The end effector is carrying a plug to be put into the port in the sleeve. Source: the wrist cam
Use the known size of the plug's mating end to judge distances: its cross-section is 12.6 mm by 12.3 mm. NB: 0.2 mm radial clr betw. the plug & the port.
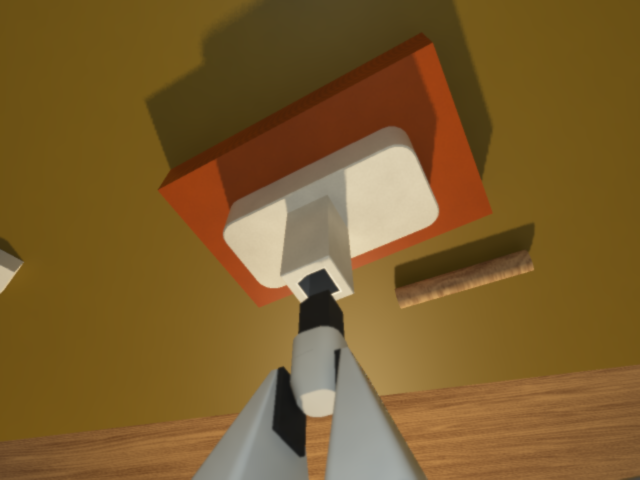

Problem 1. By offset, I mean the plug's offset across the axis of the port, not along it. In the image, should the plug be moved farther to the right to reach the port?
No
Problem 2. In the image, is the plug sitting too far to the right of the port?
Yes
